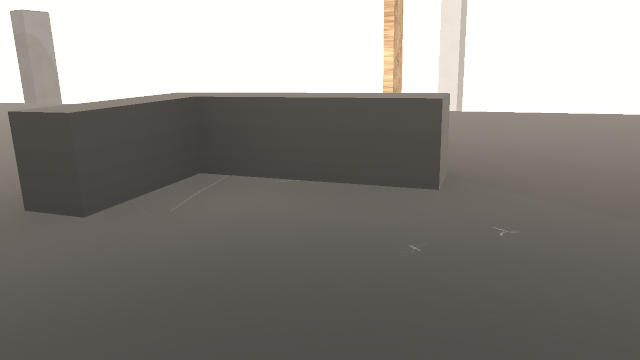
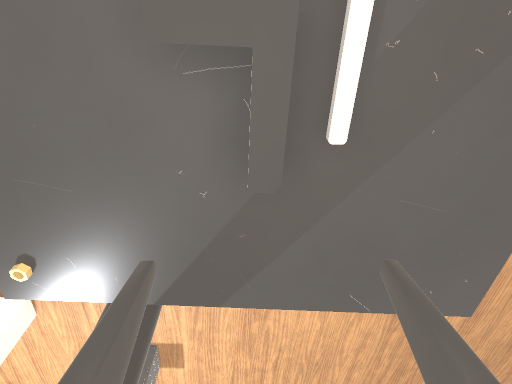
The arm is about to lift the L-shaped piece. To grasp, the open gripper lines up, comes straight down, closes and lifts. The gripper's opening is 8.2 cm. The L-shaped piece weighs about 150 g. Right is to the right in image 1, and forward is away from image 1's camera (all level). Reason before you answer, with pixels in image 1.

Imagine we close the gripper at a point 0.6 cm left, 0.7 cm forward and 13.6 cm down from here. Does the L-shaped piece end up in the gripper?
Open fingertips: [289, 145] and [351, 117]
Their height above the table: 1.9 cm
Way in: clear.
The fingers overlap it by 1.4 cm from their tips.
Width at the pads: 2.5 cm
Once gripped, the pads press on it head-on.
Weight: about 150 g
Center of mass: [237, 138], 3.7 cm horizontally from the middle of where it's gripped
The pads can hold that.
Answer: Yes.
